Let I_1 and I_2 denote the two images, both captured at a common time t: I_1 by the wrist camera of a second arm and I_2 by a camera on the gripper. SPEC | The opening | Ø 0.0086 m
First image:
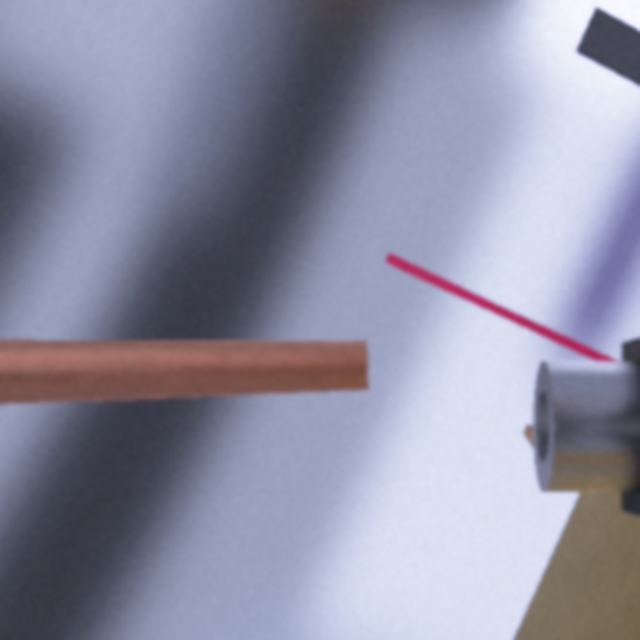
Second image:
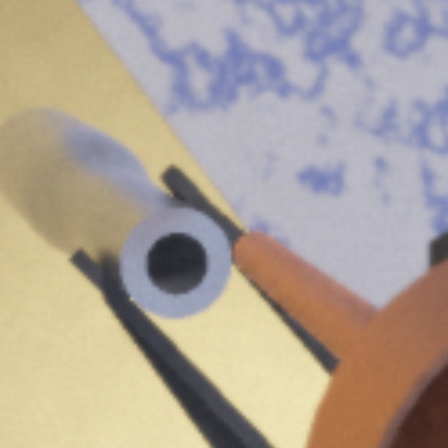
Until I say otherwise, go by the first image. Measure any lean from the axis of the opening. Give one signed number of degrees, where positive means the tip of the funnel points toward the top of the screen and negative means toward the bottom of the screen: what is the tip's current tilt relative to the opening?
2.0

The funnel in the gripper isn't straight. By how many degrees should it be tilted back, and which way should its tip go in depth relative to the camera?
1.8°, tip toward the camera

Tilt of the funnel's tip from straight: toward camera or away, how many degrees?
Away, 1.8°

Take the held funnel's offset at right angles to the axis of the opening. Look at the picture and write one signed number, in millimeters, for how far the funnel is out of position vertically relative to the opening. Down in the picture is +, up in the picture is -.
-6.8 mm

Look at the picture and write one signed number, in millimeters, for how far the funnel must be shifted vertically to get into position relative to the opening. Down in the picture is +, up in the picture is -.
+6.8 mm

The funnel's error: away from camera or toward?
Away from the camera.

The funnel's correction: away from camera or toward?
Toward the camera.
